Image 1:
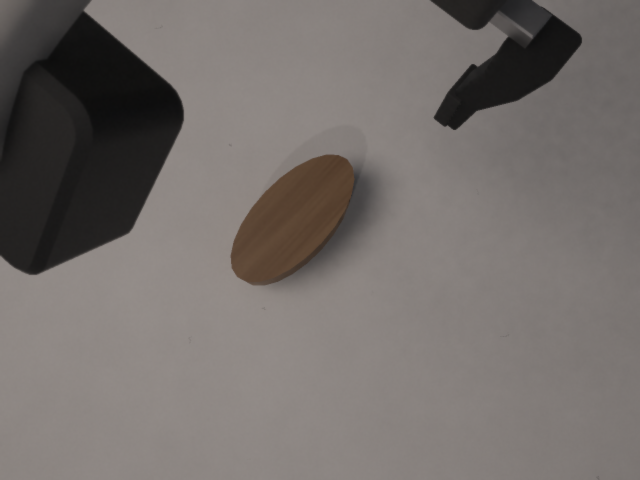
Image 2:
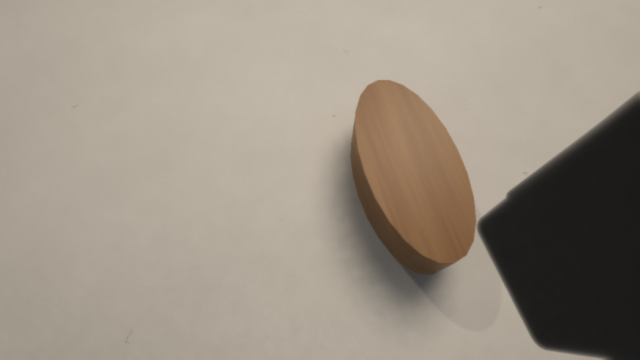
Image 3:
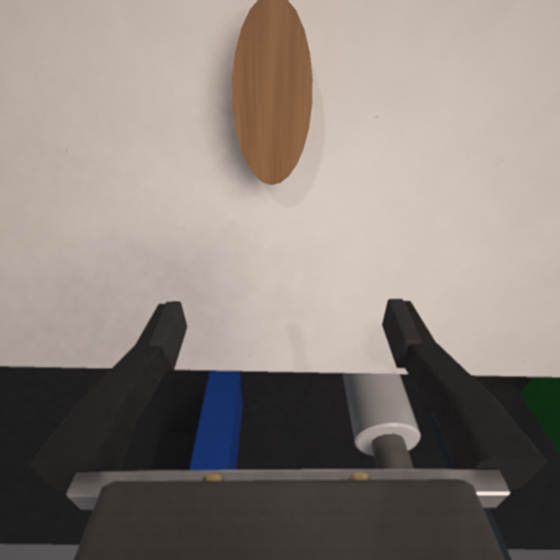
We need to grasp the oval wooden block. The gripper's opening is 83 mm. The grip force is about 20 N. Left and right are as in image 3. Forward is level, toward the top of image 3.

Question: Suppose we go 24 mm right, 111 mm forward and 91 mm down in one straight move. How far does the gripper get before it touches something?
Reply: All the way
